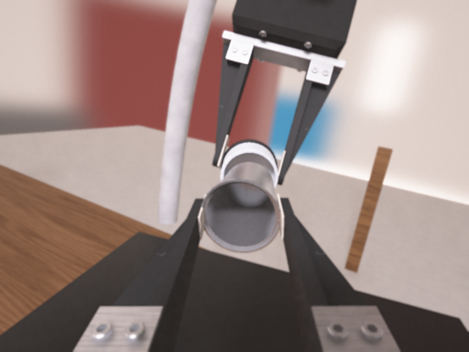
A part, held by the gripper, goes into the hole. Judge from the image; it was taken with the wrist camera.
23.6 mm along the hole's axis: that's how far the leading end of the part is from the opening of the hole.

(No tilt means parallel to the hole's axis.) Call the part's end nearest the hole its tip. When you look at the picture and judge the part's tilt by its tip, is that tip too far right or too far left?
The tip is too far right.
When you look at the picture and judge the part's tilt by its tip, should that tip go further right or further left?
The tip should go further left.
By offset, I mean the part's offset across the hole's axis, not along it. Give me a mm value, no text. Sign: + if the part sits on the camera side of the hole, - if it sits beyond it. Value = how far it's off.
4.0
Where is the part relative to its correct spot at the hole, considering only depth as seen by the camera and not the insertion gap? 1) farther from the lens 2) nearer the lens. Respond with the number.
2
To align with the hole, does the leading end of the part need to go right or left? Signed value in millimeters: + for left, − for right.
-0.2
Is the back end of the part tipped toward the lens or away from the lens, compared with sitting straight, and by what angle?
Toward the lens, 2°
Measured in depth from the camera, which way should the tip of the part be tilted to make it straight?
Toward the camera
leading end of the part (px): (249, 185)
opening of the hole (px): (249, 177)
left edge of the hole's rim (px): (223, 177)
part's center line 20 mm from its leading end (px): (245, 198)
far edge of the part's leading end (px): (249, 207)
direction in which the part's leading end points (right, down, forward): [0.13, -0.32, 0.94]
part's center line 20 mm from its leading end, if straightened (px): (249, 199)
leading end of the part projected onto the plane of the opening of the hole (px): (248, 172)
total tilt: 7°
